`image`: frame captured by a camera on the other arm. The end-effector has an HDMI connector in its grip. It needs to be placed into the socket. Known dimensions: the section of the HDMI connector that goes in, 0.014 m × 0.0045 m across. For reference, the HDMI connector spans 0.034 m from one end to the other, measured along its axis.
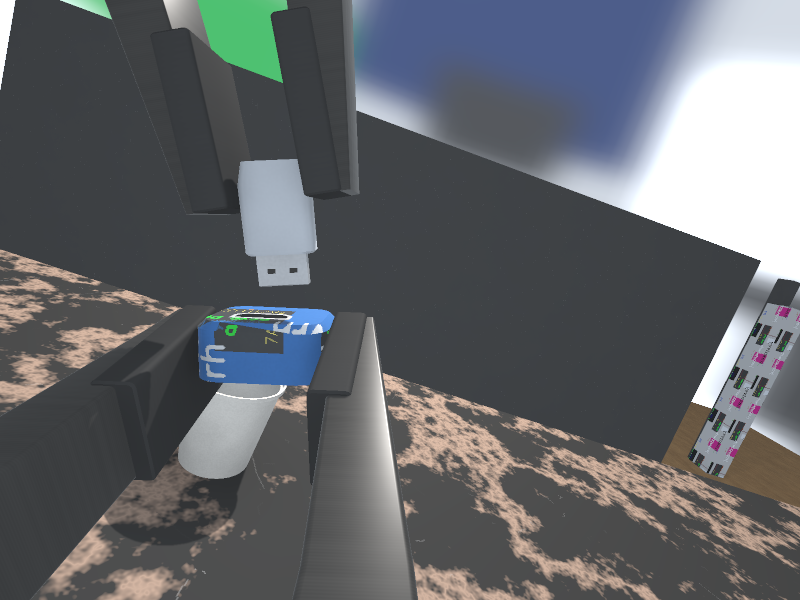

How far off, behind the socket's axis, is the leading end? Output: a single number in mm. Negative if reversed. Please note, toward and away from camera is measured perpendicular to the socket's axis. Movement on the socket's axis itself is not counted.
0.9
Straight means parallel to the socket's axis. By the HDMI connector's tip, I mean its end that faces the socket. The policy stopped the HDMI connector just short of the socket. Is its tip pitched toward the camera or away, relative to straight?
Its tip is pitched away from the camera.
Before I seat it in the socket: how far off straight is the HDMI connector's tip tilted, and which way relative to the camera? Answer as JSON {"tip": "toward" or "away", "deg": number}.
{"tip": "away", "deg": 2}
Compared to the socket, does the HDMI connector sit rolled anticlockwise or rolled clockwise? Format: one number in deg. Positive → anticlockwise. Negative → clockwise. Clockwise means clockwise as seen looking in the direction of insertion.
1
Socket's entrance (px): (262, 316)
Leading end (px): (286, 284)
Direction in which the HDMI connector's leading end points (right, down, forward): [0.04, 0.97, 0.22]
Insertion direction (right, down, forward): [-0.05, 0.99, 0.16]
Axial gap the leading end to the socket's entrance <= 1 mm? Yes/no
No
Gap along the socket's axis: 9.1 mm
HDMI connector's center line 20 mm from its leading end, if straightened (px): (286, 213)
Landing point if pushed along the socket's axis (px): (285, 315)
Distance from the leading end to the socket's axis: 6.4 mm
